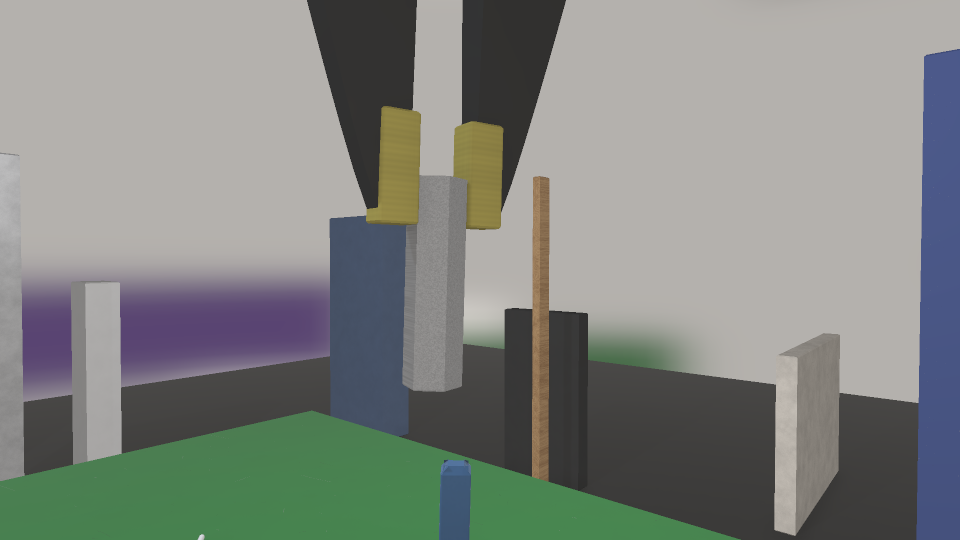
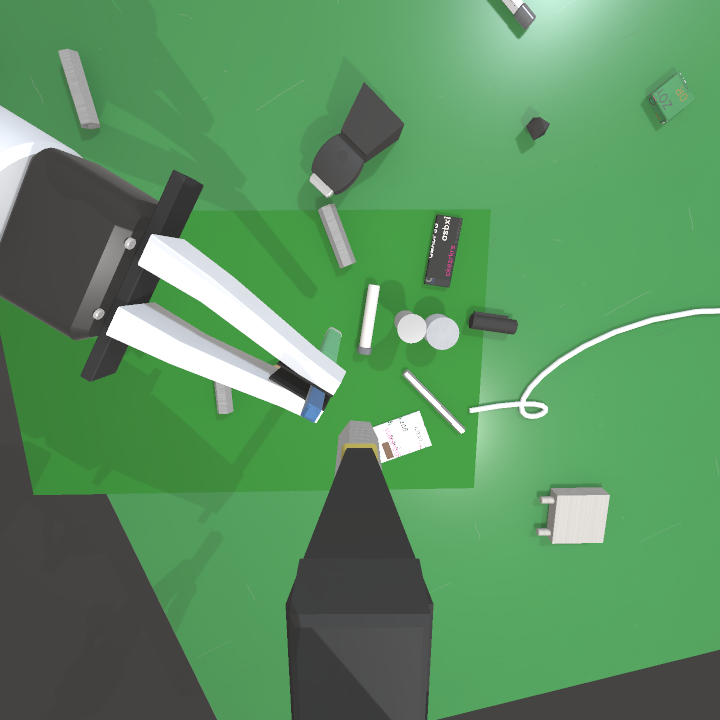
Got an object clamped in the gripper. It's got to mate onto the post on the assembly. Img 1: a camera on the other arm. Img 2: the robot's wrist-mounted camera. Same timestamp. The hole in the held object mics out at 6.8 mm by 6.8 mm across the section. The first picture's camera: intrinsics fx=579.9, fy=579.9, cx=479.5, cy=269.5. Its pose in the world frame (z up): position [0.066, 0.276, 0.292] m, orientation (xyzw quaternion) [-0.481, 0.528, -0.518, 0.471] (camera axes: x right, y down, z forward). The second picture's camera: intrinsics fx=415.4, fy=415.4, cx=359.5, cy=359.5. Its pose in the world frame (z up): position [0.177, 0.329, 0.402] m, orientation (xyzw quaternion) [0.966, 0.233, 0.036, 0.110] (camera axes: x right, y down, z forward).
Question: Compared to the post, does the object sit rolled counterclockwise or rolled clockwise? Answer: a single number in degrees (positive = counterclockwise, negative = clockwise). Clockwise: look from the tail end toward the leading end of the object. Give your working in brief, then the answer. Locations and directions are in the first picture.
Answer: Across its leading end, its midline runs from (407, 387) to (455, 384)
Matched to the post, that would run from (406, 385) to (457, 386)
So it's rolled about 26° counterclockwise
Final answer: 26

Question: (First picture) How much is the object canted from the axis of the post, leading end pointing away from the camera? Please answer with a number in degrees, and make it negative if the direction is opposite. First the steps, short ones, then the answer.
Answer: If it were straight, the object would be seen about 78° from end-on
It's seen about 78° from end-on
Its tail end leans 78 - 78 = 0°
Final answer: 0

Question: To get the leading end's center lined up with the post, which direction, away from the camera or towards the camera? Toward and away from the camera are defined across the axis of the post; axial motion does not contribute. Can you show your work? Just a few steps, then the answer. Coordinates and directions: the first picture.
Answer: The first picture: leading end at (432, 385), post at (456, 463)
The second picture: leading end at (358, 436), post at (310, 414)
Let g be the gap along the axis, d the offset away from the first picture's camera, and s the offset to the right in the first picture
s ≈ -5.9 mm
In the first picture it looks 17.6 mm out along the axis: 0.94 g + 0.33 d + 0.01 s = 17.6
In the second picture it looks 19.1 mm across the axis (right is positive): 0.97 d - 0.23 s = 19.1
Solving: g = 12.4 mm, d = 18.3 mm
Final answer: Towards

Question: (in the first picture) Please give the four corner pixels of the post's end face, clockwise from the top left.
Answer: (444, 458), (468, 459), (468, 467), (443, 467)

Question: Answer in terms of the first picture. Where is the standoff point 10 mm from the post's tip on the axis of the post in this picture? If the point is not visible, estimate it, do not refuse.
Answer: (457, 416)

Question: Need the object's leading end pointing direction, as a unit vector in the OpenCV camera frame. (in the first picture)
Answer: [-0.03, 1.00, 0.01]

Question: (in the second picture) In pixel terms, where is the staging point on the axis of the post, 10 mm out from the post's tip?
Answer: (307, 424)

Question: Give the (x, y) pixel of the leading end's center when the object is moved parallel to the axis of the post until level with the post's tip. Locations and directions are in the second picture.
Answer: (358, 423)

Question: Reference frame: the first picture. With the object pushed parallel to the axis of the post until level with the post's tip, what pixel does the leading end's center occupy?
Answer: (430, 436)
